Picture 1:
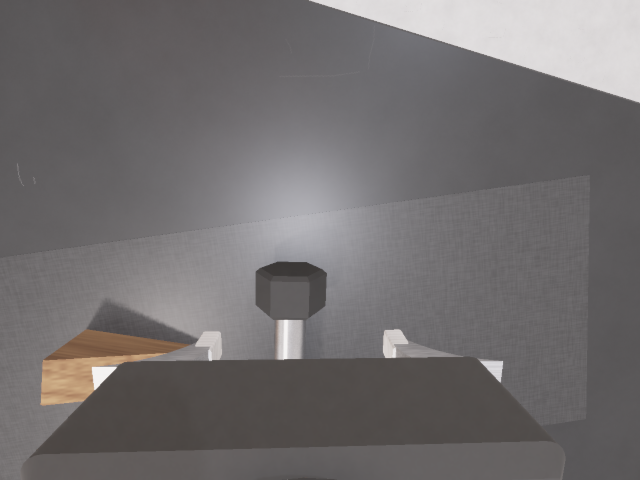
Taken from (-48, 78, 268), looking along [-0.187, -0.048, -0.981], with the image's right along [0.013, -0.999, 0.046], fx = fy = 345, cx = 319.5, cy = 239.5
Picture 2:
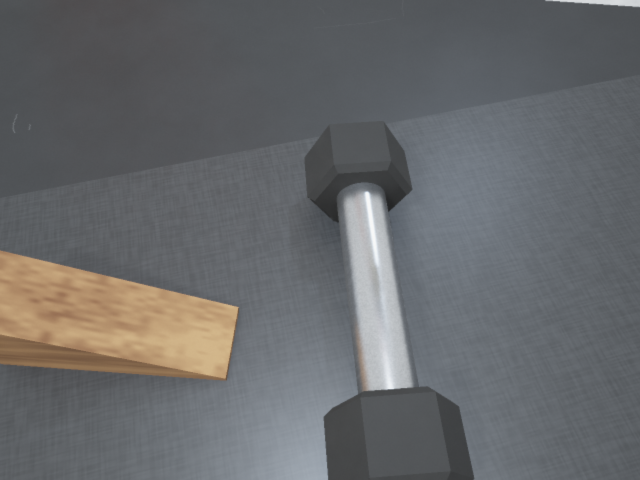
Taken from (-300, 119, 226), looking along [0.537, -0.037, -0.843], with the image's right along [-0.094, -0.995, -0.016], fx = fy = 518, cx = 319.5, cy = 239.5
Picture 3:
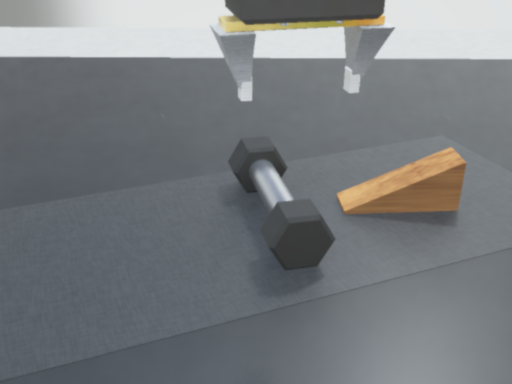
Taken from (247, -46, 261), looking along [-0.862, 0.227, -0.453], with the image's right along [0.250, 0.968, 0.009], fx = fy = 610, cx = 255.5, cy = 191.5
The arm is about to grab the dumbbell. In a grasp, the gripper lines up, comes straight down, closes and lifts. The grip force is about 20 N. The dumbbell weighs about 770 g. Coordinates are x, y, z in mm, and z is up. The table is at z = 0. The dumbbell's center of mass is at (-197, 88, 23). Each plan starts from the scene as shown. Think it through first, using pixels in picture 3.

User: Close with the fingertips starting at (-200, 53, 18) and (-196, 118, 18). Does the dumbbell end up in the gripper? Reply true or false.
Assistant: Open fingertips: (234, 203) and (308, 197)
Their height above the table: 18 mm
Way in: clear.
The fingers overlap it by 17 mm from their tips.
Width at the pads: 23 mm
Once gripped, the pads press on it head-on.
Weight: about 770 g
Center of mass: (275, 195), 1 mm horizontally from the middle of where it's gripped
The pads can hold that.
Answer: true

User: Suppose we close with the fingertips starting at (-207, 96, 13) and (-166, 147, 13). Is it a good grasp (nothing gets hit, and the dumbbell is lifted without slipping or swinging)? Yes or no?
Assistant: Open fingertips: (279, 200) and (351, 215)
Their height above the table: 13 mm
Way in: a finger hits the dumbbell at (272, 179).
Answer: No

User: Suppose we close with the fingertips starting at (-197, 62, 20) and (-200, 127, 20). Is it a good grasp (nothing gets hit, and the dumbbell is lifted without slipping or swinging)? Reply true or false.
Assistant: Open fingertips: (244, 202) and (316, 192)
Their height above the table: 20 mm
Way in: clear.
The fingers overlap it by 15 mm from their tips.
Width at the pads: 24 mm
Once gripped, the pads press on it head-on.
Weight: about 770 g
Center of mass: (275, 195), 1 mm horizontally from the middle of where it's gripped
The pads can hold that.
Answer: true

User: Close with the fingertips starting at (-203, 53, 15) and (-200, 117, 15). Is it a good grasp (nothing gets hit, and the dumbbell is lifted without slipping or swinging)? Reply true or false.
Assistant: Open fingertips: (232, 204) and (306, 198)
Their height above the table: 15 mm
Way in: clear.
The fingers overlap it by 20 mm from their tips.
Width at the pads: 23 mm
Once gripped, the pads press on it head-on.
Weight: about 770 g
Center of mass: (275, 195), 4 mm horizontally from the middle of where it's gripped
The pads can hold that.
Answer: true
